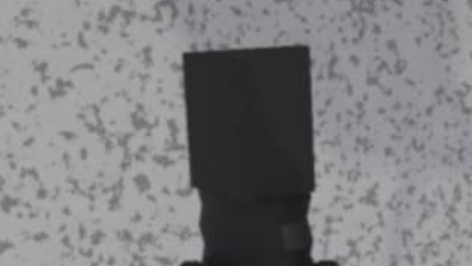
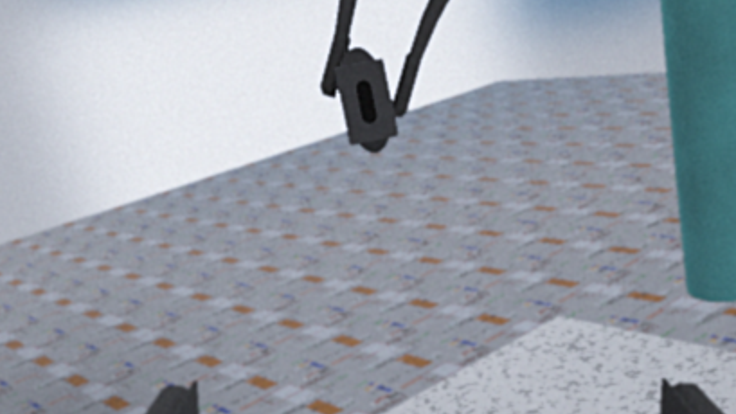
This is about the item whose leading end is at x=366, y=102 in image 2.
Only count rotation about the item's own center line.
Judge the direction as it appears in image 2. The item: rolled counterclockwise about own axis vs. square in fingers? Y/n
Yes
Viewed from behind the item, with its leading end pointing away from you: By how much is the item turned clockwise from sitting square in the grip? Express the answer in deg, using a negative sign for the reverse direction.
27
